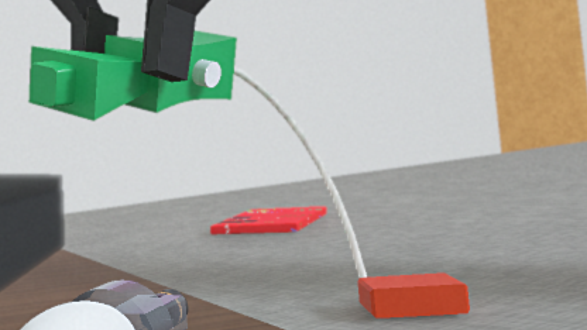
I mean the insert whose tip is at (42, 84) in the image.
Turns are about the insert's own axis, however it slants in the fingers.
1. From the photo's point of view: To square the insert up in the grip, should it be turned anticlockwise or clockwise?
Anticlockwise

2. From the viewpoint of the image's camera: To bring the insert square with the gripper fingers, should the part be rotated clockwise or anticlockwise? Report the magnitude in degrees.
Anticlockwise, 16°

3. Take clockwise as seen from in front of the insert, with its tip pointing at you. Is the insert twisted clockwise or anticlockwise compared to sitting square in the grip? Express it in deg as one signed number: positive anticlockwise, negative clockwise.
-16
